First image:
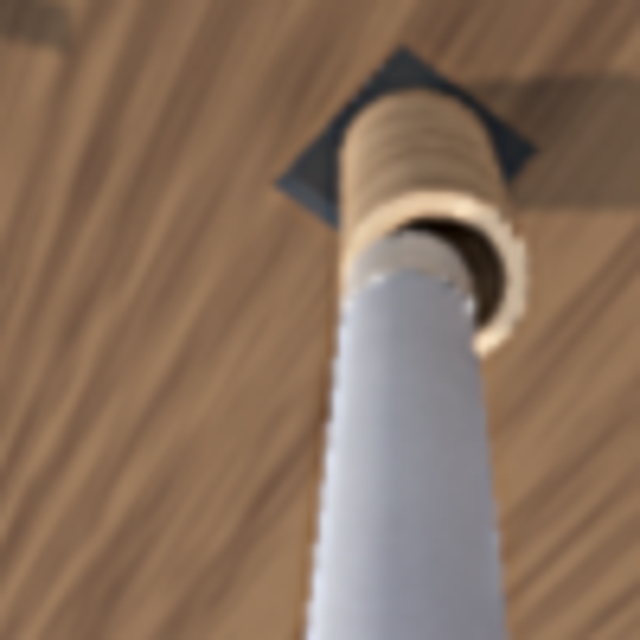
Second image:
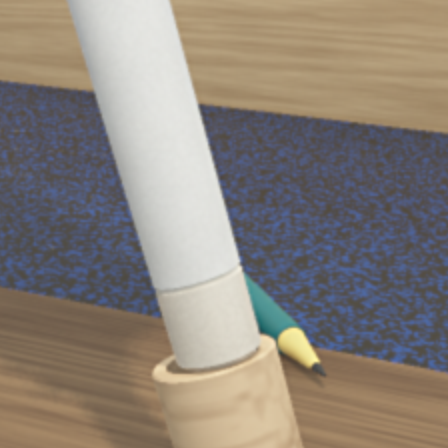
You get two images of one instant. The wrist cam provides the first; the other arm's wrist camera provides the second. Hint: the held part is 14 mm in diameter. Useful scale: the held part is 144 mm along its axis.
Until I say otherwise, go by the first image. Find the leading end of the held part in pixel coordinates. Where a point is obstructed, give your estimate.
[407, 288]
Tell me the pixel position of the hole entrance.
[436, 282]
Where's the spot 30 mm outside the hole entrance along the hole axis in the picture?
[453, 394]
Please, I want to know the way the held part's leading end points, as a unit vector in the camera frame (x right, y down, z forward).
[0.12, -0.51, 0.85]
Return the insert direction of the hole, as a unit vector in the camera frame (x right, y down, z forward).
[0.09, -0.52, 0.85]
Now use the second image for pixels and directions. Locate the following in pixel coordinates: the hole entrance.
[211, 356]
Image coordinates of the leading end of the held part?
[219, 356]
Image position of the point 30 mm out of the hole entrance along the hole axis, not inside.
[162, 181]
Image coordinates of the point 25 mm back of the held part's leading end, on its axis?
[177, 209]
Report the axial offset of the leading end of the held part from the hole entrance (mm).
0.4
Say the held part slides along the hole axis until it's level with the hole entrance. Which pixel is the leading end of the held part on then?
[220, 358]
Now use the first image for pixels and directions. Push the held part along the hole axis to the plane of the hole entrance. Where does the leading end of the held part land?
[407, 287]
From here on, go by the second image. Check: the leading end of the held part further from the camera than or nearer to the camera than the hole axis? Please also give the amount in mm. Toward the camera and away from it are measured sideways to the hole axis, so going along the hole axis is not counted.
3.0 mm nearer
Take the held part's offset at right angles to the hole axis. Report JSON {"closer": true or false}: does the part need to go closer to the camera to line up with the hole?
{"closer": false}
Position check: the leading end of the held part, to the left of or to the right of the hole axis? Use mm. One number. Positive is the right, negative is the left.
1.3
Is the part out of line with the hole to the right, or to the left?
right
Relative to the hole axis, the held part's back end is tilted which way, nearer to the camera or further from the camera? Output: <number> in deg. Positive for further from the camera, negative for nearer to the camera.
-2
